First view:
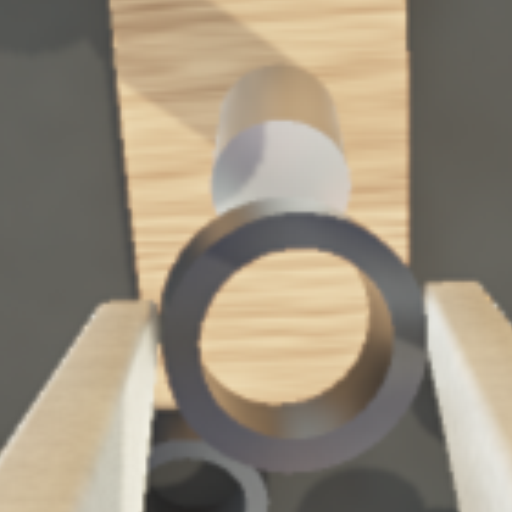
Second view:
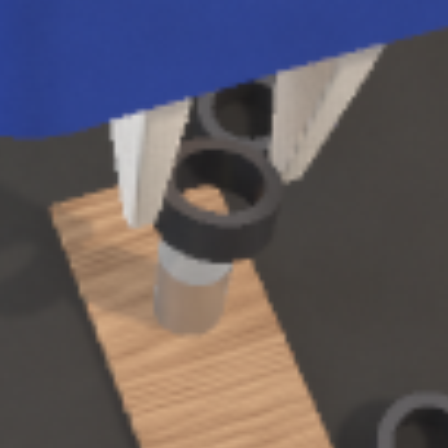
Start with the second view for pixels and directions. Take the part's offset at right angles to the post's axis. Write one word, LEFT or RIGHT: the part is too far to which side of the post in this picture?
RIGHT
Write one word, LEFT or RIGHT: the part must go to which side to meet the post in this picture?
LEFT
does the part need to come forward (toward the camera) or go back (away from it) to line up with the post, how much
back, 5.1 mm
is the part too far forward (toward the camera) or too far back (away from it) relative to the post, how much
too far forward, 5.1 mm
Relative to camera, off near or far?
Near
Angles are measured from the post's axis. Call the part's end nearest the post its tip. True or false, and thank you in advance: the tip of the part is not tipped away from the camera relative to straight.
True
